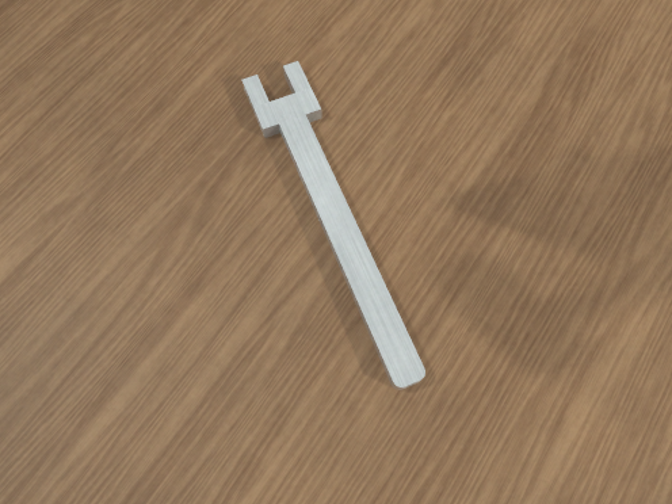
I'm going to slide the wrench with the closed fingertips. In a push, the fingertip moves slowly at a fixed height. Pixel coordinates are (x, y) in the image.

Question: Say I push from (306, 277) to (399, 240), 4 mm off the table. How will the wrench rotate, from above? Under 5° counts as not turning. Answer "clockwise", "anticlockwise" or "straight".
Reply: anticlockwise

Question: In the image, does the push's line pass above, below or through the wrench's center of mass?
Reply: Below it

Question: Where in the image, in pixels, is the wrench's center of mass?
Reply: (326, 197)
